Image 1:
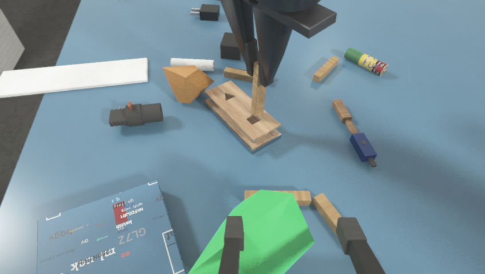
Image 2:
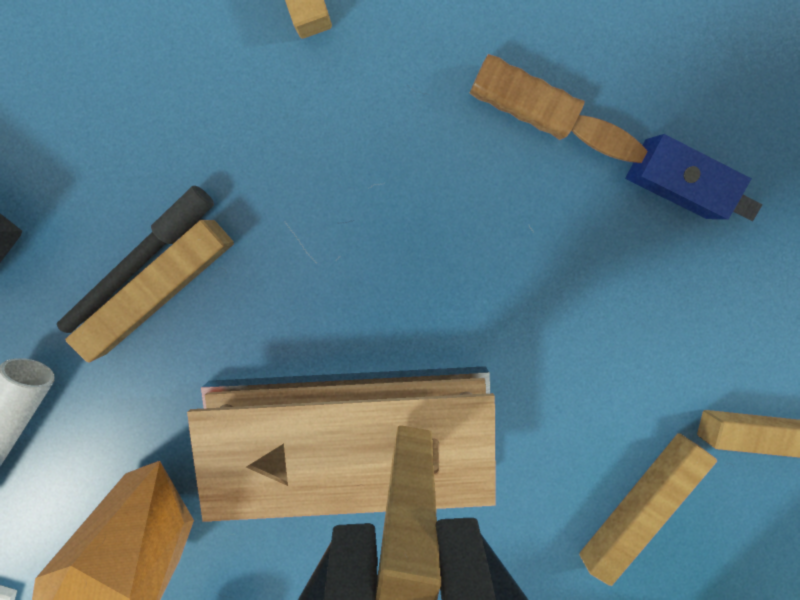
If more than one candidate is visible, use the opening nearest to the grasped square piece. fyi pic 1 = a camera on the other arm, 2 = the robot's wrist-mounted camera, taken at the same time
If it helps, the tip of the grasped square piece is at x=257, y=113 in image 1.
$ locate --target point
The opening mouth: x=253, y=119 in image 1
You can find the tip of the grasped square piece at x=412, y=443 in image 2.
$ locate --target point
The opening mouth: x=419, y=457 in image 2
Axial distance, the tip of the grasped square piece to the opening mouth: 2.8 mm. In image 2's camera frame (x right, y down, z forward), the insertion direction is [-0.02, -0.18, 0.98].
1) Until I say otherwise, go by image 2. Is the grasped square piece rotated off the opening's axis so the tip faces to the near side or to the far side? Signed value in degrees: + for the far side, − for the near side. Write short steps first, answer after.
If it were straight, the grasped square piece would be seen about 29° from end-on
It's seen about 26° from end-on
Its back end leans 29 - 26 = 3° to the near side, so its tip points to the far side
=> 3

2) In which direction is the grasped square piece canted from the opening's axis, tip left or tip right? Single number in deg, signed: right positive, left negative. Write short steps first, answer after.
Tip at x=412, y=443
30 mm back along its center line: x=409, y=518
If it were straight, that would be at x=420, y=525
The difference has a component of 10.1 px left
At about 5.47 px/mm, that's 10.1 / 5.47 = 1.8 mm
Its back end leans asin(1.8 / 30) = 3° that way, so its tip points right
=> 3

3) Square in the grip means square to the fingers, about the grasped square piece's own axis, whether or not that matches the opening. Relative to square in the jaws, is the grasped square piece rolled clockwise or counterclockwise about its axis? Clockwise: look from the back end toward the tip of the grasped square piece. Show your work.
Across its tip, its midline runs from x=397, y=440 to x=427, y=445
Square in the fingers, that would run from x=397, y=443 to x=427, y=442
So it's rolled about 12° clockwise
=> clockwise

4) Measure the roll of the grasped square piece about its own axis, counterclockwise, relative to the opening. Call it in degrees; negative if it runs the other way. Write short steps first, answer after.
Across its tip, its midline runs from x=397, y=440 to x=427, y=445
Matched to the opening, that would run from x=397, y=443 to x=427, y=442
So it's rolled about 12° clockwise
=> -12

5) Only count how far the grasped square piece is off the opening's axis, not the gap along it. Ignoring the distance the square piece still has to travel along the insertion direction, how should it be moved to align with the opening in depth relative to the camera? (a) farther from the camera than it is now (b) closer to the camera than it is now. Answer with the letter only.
a

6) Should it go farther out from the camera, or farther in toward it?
Farther out from the camera, 5.8 mm.

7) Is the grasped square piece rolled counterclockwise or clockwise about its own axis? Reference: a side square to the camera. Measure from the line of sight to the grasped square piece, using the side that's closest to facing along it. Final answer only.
clockwise

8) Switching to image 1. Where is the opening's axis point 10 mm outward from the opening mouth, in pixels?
x=253, y=110

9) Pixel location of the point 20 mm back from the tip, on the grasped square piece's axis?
x=258, y=94

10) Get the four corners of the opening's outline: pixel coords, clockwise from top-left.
x=245, y=118, x=254, y=113, x=260, y=120, x=252, y=124

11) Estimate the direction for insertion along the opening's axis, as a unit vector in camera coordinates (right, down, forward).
[-0.03, 0.67, 0.74]

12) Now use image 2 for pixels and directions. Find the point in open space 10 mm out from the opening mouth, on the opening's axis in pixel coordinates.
x=422, y=480

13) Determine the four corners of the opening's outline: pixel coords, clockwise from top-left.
x=400, y=441, x=438, y=439, x=439, y=474, x=401, y=476

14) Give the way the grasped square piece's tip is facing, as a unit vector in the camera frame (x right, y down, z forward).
[0.05, -0.14, 0.99]

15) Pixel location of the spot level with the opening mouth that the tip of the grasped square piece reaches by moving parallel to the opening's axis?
x=411, y=437

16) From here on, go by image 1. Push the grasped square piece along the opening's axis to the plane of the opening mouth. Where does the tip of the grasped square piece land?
x=256, y=115
